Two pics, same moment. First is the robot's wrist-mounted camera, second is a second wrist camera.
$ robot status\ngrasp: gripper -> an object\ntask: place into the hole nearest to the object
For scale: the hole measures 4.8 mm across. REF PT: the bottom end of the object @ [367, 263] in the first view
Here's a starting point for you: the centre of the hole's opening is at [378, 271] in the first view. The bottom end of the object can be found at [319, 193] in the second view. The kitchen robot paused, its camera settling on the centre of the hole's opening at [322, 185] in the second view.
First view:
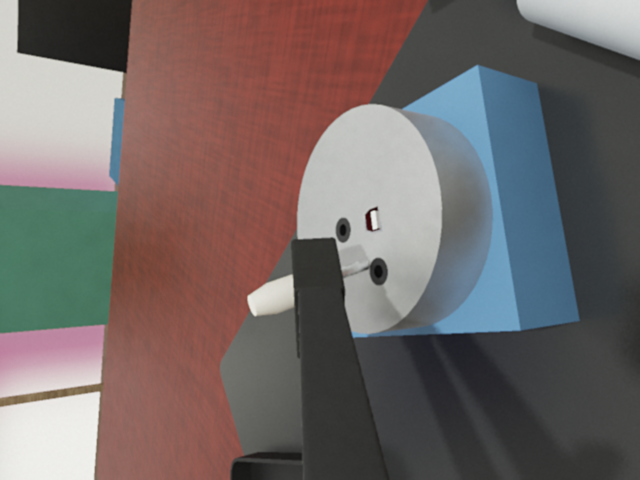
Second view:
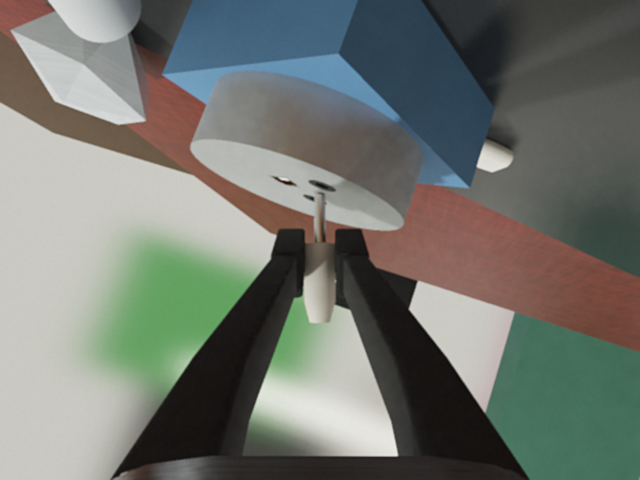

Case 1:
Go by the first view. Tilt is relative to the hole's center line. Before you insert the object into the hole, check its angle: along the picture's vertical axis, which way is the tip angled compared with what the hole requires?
Up
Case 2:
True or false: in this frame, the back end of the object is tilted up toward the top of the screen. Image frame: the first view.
False
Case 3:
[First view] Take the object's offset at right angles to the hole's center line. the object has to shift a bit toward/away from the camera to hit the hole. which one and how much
toward, 4 mm
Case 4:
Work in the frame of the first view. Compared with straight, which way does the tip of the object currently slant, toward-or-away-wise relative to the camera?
Toward the camera
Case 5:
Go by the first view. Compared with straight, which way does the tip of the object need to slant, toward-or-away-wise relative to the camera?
Away from the camera
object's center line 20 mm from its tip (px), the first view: [318, 281]
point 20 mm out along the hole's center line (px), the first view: [332, 273]
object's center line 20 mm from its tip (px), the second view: [319, 250]
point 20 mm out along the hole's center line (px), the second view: [302, 240]
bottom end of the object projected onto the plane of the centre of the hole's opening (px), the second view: [321, 189]
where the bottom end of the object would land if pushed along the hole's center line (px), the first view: [370, 263]
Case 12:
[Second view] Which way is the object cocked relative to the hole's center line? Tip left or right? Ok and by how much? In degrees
19 deg left
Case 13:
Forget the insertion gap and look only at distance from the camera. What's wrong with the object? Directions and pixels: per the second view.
Too far from the camera.
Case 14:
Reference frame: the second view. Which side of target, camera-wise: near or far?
Far.
